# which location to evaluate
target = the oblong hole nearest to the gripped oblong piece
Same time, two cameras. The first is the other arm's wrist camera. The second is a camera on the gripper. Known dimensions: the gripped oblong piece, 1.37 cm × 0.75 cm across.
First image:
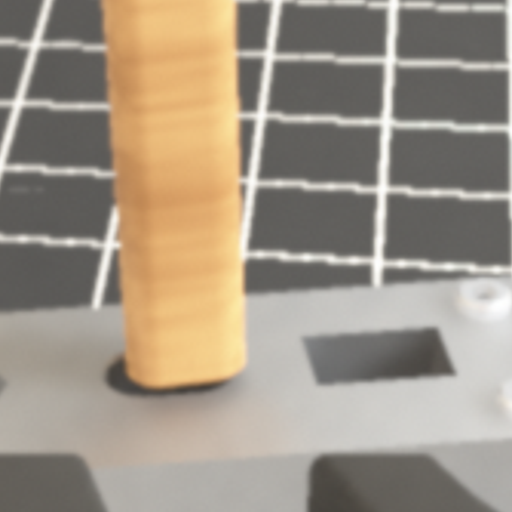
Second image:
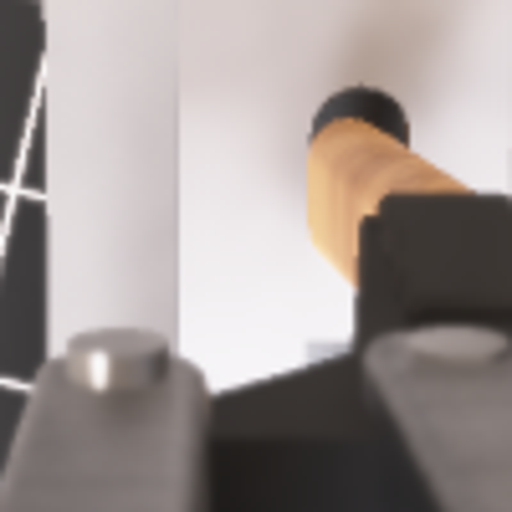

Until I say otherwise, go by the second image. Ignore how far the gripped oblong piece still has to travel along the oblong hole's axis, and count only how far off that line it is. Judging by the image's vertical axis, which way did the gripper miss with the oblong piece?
Down

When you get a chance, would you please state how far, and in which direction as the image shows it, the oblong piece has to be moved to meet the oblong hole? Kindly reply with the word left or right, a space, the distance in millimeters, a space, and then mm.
right 1.3 mm

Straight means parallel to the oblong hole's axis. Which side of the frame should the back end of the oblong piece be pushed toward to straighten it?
Left

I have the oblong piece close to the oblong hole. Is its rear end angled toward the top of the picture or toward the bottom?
Top

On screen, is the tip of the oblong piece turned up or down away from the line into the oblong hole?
down

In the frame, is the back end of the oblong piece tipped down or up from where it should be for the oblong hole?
up
